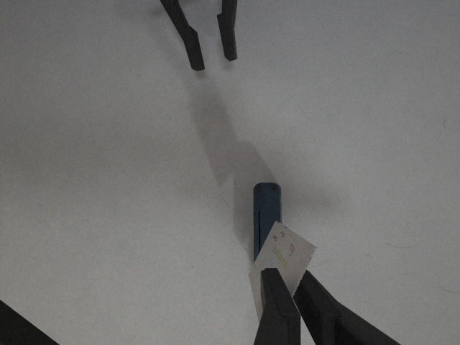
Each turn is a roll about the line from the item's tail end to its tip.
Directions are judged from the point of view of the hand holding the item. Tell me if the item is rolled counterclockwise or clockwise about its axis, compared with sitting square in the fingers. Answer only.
Clockwise

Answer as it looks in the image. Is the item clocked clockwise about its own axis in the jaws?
Yes

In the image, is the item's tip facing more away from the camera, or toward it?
Away

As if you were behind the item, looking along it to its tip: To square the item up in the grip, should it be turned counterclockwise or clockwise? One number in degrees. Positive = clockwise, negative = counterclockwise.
-28
